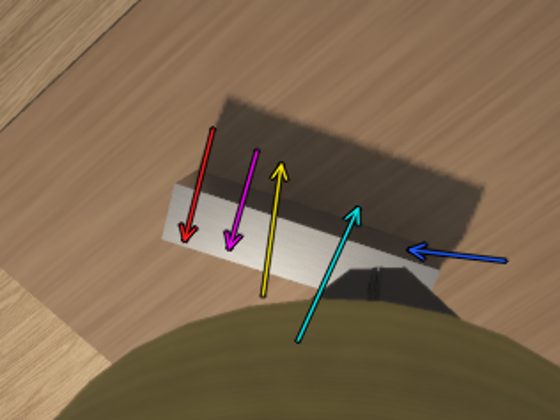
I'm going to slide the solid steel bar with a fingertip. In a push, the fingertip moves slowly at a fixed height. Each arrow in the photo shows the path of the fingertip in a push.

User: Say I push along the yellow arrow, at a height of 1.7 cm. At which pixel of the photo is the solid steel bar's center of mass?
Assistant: [307, 244]

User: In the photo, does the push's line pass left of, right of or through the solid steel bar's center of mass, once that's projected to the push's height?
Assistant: Left of it

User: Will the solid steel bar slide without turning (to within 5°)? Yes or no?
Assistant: No
